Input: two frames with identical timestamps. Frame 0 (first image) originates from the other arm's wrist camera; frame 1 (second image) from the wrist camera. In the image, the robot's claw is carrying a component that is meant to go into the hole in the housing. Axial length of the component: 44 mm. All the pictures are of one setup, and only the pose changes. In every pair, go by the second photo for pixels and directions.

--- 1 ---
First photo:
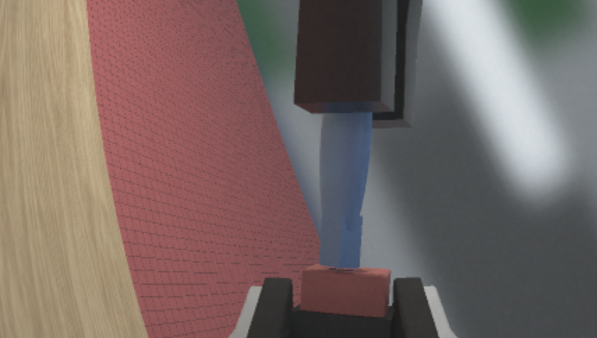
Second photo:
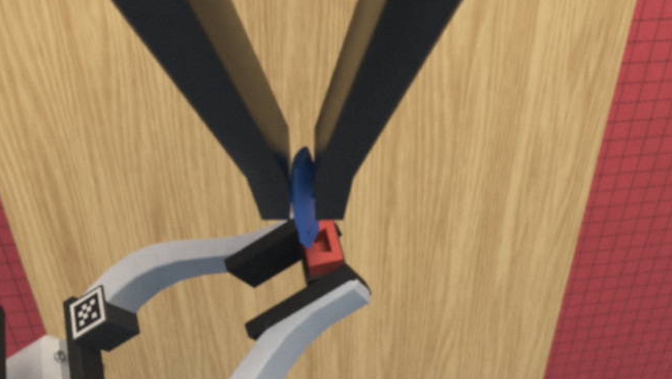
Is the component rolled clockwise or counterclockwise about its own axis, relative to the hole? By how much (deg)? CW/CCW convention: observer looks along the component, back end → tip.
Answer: 36° clockwise

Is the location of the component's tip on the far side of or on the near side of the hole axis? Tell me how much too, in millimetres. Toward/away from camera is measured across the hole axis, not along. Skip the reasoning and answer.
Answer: 1.4 mm to the far side

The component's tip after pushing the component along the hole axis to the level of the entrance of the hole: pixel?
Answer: (309, 238)

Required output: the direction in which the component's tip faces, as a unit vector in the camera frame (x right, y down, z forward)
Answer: [0.03, 0.57, 0.82]

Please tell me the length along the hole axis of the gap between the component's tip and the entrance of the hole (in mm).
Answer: 0.8

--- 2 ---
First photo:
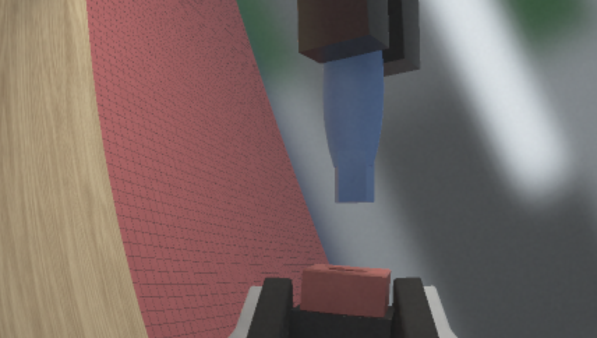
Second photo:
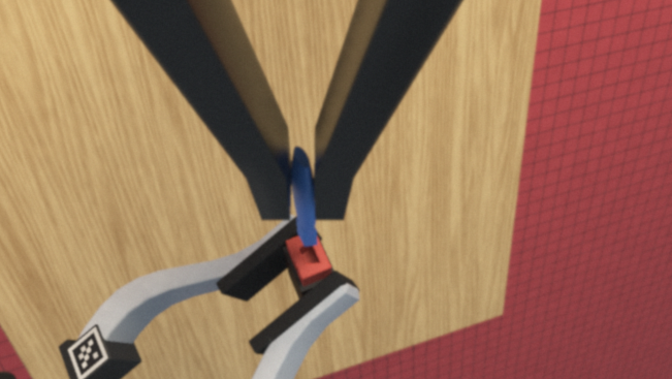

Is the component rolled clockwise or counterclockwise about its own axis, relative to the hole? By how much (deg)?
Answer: 2° counterclockwise

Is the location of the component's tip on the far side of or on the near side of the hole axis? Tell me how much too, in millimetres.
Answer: 0.1 mm to the near side

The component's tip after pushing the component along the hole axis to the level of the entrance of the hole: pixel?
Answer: (308, 253)

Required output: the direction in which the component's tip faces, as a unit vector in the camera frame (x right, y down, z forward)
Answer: [0.00, 0.58, 0.82]

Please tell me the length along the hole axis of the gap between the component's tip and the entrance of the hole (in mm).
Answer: 13.7

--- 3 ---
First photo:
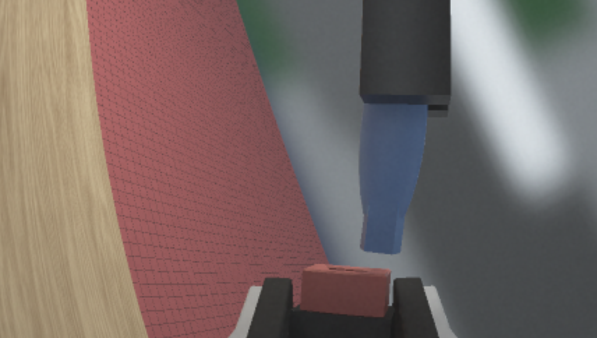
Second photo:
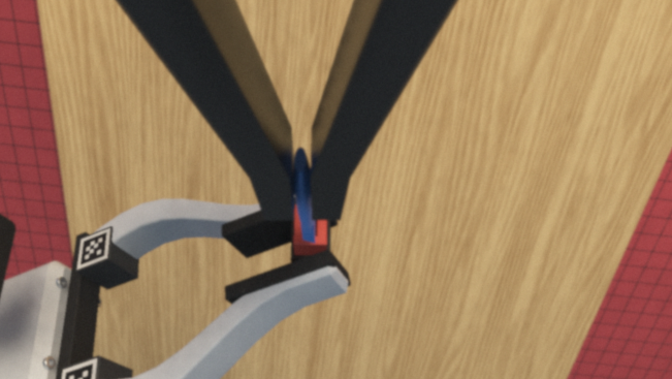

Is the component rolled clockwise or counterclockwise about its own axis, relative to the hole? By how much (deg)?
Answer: 0°

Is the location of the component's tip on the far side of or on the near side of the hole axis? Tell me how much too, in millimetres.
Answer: 5.7 mm to the near side

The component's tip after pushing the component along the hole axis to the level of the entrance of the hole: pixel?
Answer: (309, 238)

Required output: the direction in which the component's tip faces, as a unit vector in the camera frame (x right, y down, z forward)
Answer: [0.03, 0.52, 0.85]

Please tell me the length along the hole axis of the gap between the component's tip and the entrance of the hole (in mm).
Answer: 3.9

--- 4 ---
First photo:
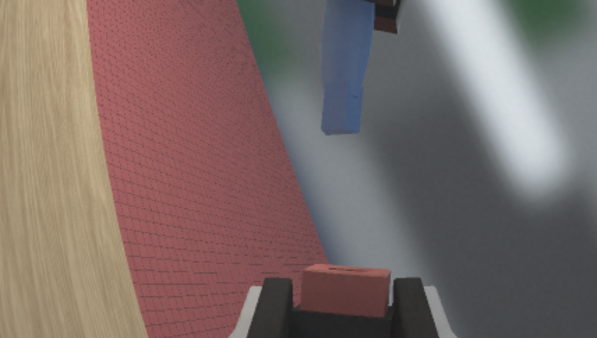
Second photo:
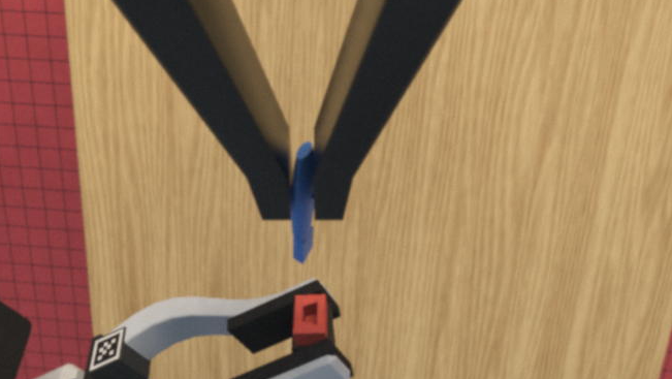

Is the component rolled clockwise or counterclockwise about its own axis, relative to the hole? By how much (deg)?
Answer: 20° clockwise

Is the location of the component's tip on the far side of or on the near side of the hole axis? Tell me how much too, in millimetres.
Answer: 4.1 mm to the far side

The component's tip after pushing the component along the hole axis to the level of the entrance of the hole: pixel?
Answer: (310, 303)

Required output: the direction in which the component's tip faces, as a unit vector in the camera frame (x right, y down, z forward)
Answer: [-0.04, 0.73, 0.68]

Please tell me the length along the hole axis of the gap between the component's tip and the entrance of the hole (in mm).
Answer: 28.0
